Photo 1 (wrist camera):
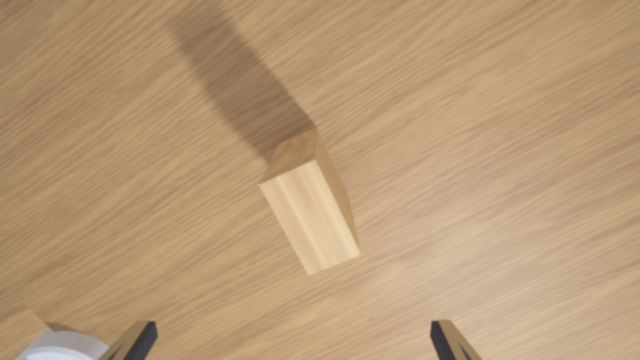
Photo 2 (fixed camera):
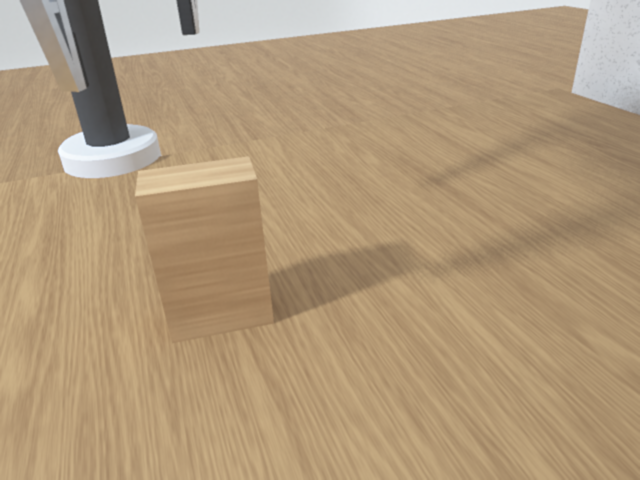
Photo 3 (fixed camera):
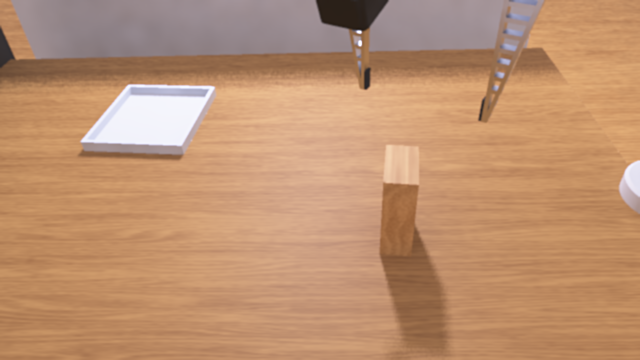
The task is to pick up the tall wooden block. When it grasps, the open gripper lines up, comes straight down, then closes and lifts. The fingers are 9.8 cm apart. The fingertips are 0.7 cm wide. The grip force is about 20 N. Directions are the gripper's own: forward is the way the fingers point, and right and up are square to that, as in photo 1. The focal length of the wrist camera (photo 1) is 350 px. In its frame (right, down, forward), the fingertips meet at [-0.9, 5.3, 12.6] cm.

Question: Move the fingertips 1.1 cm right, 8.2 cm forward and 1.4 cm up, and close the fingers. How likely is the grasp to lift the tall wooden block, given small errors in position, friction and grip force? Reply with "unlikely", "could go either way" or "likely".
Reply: likely

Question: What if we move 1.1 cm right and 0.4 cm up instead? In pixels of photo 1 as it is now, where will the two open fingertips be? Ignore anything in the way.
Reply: [187, 320] and [463, 320]

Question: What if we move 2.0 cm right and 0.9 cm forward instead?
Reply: [221, 310] and [476, 309]

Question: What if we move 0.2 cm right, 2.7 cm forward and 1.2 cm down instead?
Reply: [192, 306] and [413, 306]

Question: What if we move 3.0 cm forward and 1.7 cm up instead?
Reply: [183, 245] and [412, 244]
